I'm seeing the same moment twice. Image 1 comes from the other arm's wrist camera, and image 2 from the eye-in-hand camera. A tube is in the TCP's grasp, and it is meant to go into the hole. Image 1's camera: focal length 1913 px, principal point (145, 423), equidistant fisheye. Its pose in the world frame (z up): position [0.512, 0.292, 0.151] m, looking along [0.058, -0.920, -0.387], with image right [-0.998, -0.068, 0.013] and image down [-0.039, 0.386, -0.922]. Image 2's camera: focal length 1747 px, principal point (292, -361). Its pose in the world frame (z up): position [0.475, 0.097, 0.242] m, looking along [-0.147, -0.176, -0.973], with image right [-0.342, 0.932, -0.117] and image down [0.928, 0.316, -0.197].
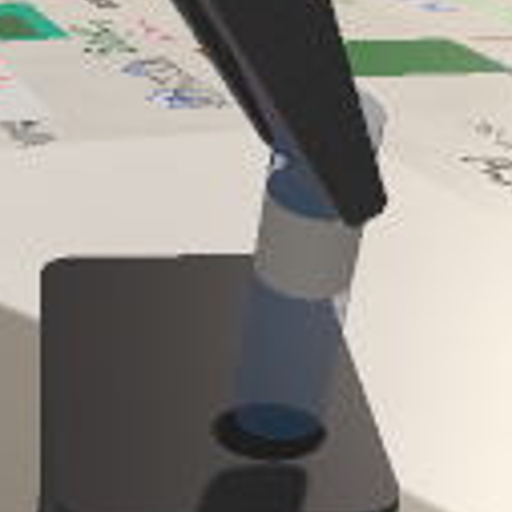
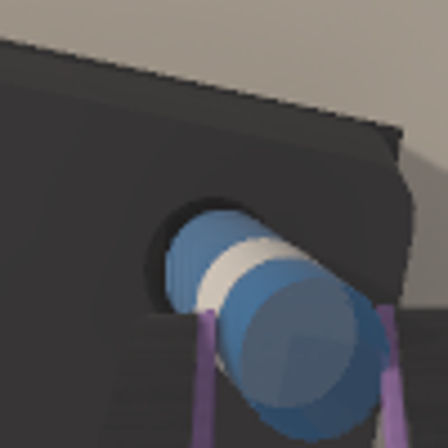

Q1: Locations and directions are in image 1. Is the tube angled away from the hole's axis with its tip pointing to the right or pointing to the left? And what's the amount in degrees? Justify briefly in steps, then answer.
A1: Tip at (276, 411)
30 mm back along its center line: (315, 205)
If it were straight, that would be at (291, 179)
The difference has a component of 24.8 px to the right
At about 8.97 px/mm, that's 24.8 / 8.97 = 2.8 mm
Its rear end leans asin(2.8 / 30) = 5° that way, so its tip points to the left
=> left, 5°
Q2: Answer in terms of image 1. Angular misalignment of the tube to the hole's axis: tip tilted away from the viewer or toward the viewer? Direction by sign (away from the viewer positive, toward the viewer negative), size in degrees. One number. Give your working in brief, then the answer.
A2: If it were straight, the tube would be seen about 61° from end-on
It's seen about 51° from end-on
Its rear end leans 61 - 51 = 10° toward the viewer, so its tip points away from the viewer
=> 10
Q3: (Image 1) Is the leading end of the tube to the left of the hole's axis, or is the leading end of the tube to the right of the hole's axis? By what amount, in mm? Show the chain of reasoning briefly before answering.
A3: Tip at (276, 411), hole at (269, 431)
Gap along the axis ≈ 3.1 mm
Pushed straight in, it lands at (275, 434)
Its miss has a component of 6.7 px to the right
Scale that way ≈ 8.28 px/mm
Offset = 6.7 / 8.28 = 0.8 mm
=> right, 0.8 mm
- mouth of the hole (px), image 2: (213, 269)
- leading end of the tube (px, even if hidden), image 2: (221, 269)
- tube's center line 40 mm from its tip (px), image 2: (308, 351)
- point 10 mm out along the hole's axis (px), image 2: (209, 289)
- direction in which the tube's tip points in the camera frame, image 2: [-0.20, 0.19, 0.96]
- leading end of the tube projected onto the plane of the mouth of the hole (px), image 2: (222, 264)
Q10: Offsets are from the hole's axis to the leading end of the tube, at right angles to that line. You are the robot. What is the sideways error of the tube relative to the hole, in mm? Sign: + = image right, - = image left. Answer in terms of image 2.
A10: +0.8 mm
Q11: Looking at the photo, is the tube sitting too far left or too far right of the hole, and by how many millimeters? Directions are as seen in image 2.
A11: Too far right, 0.8 mm
